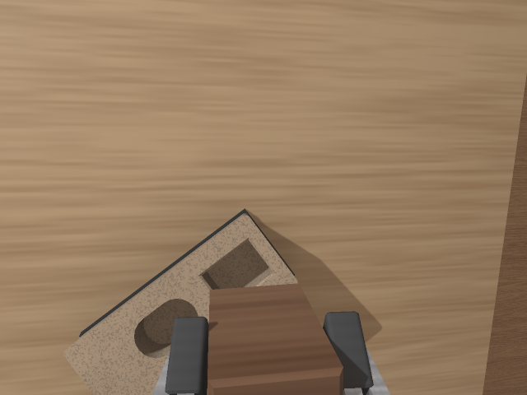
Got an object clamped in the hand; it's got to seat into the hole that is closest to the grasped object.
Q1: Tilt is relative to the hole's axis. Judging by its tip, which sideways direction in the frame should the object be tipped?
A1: Right
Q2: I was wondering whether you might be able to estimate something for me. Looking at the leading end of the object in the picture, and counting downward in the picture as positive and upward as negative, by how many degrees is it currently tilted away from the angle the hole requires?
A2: -11°
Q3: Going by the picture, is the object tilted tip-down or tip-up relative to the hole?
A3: tip-up
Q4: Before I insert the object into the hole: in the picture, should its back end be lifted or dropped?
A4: Lifted
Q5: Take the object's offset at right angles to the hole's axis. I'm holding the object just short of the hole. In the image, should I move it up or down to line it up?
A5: down
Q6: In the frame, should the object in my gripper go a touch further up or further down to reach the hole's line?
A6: down
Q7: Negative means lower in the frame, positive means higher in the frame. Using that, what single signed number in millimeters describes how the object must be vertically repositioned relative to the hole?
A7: -4.2 mm
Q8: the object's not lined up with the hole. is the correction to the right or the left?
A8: to the left
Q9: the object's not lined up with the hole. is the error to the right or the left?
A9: to the right
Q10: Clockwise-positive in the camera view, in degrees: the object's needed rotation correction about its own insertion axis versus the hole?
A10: -34°
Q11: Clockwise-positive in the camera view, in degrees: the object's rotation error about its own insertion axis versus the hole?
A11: 34°
